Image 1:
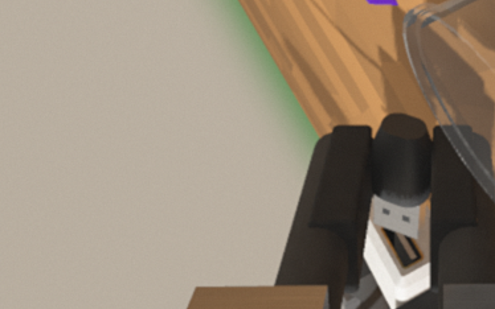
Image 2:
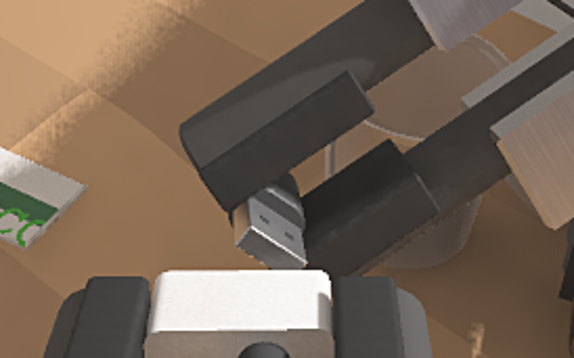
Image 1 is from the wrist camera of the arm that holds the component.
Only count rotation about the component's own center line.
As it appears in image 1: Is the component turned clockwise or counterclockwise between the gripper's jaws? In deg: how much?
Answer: 21 deg clockwise

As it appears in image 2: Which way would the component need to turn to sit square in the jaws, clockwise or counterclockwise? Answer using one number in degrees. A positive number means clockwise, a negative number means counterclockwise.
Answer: 21

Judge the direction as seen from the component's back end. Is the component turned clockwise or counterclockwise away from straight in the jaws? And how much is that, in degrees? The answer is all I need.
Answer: 21 deg clockwise

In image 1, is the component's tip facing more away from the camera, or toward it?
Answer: away

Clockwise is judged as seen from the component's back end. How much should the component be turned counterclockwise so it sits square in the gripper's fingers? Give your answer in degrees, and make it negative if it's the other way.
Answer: 21
